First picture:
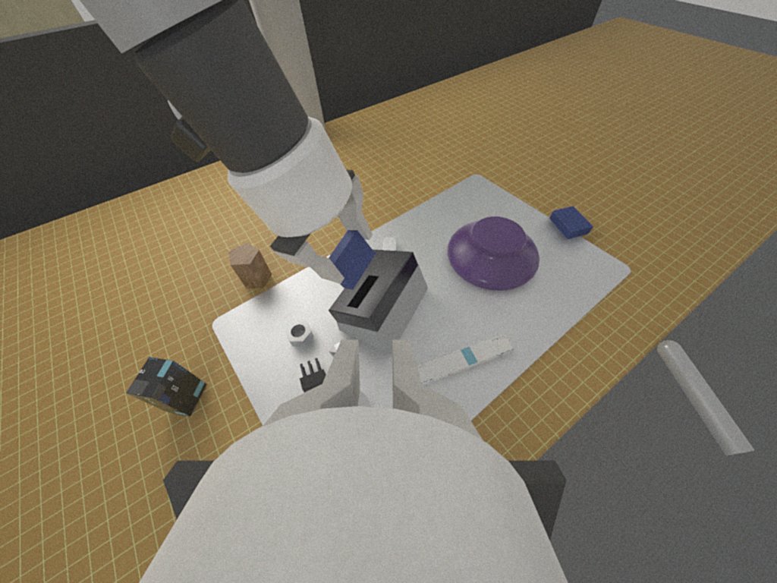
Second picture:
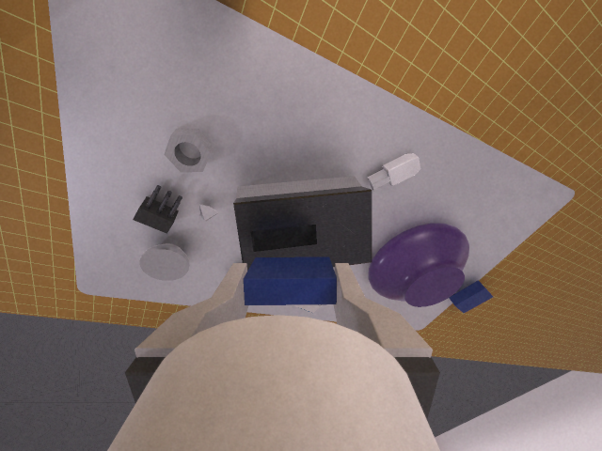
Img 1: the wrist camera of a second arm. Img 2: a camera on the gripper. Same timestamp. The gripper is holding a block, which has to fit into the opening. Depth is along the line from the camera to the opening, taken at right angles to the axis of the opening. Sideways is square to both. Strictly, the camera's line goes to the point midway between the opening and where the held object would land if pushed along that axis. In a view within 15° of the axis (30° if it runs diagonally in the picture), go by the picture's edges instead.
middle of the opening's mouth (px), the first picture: (363, 290)
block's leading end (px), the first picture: (360, 270)
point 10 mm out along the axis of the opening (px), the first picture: (359, 284)
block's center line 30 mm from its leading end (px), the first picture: (342, 250)
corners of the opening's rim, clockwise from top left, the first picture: (368, 274), (379, 276), (357, 308), (346, 306)
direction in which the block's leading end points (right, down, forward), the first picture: [0.49, 0.58, 0.65]
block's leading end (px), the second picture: (292, 267)
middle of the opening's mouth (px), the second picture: (284, 238)
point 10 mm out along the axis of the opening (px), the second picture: (285, 242)
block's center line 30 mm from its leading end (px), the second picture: (290, 289)
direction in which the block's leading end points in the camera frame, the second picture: [0.00, -0.18, 0.98]
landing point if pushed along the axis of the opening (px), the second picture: (288, 250)
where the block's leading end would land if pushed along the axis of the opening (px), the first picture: (371, 290)

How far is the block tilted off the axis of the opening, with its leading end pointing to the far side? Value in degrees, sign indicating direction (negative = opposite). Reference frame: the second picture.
6.4

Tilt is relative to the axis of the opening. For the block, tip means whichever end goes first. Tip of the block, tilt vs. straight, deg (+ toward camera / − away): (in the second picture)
-6.4°

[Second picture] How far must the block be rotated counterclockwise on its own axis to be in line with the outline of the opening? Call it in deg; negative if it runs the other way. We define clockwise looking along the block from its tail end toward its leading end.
4.0

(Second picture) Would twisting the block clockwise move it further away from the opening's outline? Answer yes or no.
Yes

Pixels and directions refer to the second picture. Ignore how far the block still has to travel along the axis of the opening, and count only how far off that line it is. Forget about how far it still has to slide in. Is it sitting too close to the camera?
No

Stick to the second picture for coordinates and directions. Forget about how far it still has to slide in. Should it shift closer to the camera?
Yes

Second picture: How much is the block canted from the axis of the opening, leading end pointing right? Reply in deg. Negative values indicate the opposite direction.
6.6

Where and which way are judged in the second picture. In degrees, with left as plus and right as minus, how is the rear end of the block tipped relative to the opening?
+6.6°
